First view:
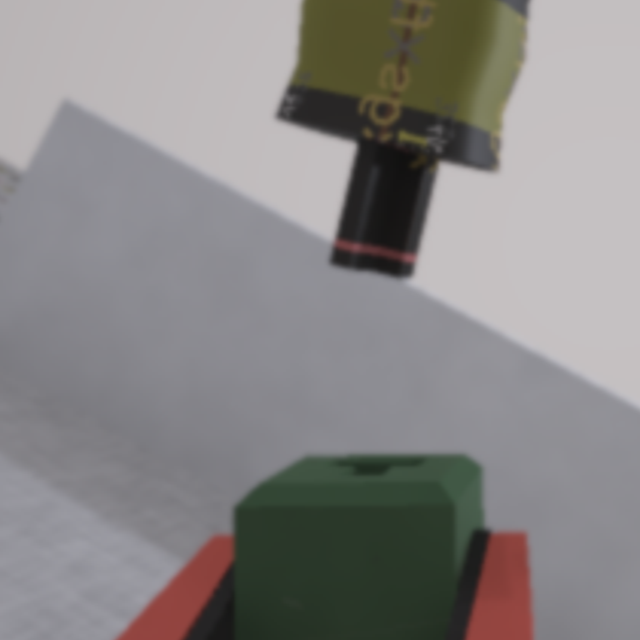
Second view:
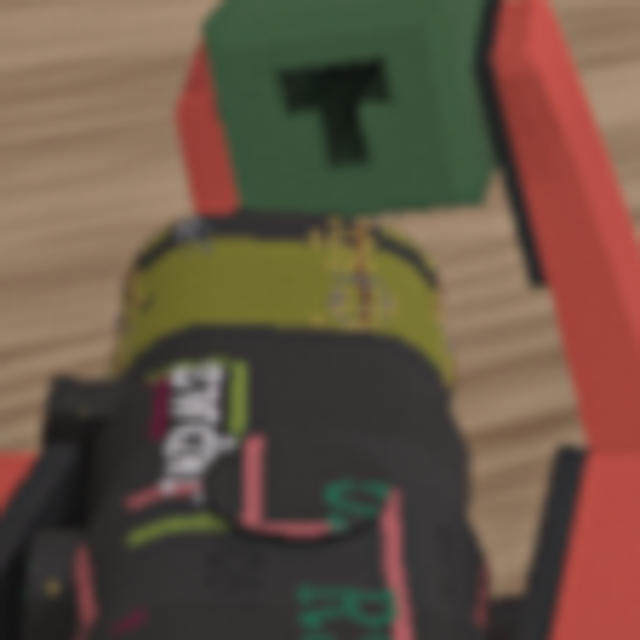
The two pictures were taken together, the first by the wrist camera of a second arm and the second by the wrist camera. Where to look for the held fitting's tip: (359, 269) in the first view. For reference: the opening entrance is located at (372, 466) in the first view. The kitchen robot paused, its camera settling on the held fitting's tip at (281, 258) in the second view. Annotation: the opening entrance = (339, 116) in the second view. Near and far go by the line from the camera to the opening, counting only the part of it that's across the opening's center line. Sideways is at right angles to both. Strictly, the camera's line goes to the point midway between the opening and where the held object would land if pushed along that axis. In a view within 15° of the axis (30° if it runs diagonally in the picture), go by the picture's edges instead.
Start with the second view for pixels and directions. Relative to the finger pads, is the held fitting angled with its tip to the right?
no
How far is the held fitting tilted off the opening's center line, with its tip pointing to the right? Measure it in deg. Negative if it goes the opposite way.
-11
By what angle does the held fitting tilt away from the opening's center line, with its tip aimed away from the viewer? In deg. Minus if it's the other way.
9
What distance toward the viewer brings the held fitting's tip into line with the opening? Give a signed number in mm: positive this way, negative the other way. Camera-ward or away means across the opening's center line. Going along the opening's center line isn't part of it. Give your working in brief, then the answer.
The second view: tip at (281, 258), opening at (339, 116)
The first view: tip at (359, 269), opening at (372, 466)
Let g be the gap along the axis, d the offset away from the second view's camera, and s the offset to the right in the second view
s ≈ 1.7 mm
In the second view it looks 12.1 mm out along the axis: 0.43 g + 0.9 d - 0.01 s = 12.1
In the first view it looks 21.4 mm out along the axis: 0.98 g - 0.11 d - 0.14 s = 21.4
Solving: g = 22.4 mm, d = 2.8 mm
=> 2.8
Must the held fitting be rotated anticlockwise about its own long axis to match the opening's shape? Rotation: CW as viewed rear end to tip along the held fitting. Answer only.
yes
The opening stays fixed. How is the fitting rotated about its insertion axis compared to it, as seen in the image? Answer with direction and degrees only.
clockwise 17 degrees
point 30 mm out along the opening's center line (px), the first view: (369, 201)
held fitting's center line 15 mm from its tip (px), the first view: (390, 137)
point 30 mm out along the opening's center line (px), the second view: (254, 263)
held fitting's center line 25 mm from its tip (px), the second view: (280, 405)
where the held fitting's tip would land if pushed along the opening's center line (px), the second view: (341, 150)
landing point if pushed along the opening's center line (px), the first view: (361, 471)
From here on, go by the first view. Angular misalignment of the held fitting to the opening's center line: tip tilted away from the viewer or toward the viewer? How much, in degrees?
4 deg away
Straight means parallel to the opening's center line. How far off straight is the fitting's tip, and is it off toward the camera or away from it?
4°, away from the camera
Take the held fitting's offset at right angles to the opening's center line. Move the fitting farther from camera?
Yes
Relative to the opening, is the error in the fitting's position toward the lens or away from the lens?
Toward the lens
